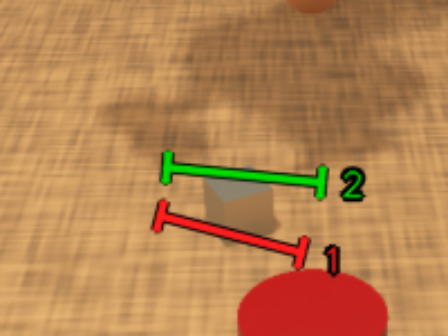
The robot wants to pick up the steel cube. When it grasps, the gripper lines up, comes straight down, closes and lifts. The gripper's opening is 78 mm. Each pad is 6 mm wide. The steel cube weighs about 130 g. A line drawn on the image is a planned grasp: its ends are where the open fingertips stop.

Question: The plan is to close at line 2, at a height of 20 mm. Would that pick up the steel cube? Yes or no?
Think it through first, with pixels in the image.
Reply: Open fingertips: (167, 167) and (321, 182)
Way in: clear.
The fingers overlap it by 5 mm from their tips.
They only catch its edge, so the first finger pushes it aside.
Answer: No
